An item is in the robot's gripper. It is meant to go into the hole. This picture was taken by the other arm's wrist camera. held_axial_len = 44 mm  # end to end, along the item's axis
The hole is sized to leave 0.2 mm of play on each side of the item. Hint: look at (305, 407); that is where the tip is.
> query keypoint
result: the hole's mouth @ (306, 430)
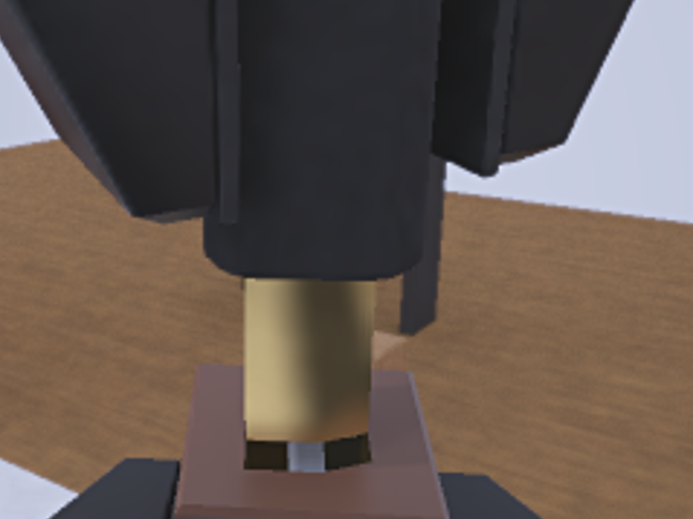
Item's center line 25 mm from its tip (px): (313, 11)
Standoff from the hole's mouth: 0.0017 m
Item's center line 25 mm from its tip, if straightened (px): (317, 11)
